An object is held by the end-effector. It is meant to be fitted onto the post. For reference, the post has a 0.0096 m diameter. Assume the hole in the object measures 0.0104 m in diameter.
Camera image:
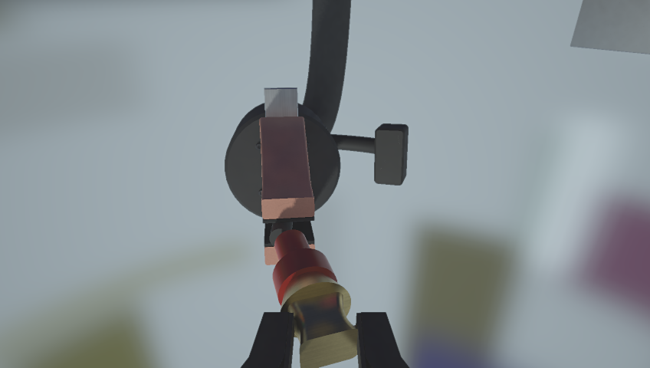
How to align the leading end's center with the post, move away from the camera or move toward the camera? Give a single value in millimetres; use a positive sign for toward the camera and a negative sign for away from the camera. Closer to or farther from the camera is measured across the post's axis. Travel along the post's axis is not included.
0
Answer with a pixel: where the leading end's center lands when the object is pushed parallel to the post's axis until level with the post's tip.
(290, 240)
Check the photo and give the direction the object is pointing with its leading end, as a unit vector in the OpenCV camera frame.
[-0.30, -0.46, 0.84]
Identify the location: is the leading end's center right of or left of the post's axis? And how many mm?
right, 5 mm
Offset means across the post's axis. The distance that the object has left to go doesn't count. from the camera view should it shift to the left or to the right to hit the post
to the left
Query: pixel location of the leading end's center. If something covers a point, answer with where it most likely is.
(290, 242)
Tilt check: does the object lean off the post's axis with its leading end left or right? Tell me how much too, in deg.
left, 17°
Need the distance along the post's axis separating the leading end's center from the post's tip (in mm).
2 mm
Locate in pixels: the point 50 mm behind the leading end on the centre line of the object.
(323, 330)
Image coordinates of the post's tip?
(280, 238)
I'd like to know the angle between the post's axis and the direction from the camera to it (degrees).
27°
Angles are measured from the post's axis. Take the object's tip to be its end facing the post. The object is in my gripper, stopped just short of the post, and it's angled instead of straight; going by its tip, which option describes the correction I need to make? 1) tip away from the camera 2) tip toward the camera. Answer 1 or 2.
1
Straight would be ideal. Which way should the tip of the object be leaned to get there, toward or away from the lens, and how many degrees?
Away from the lens, 7°
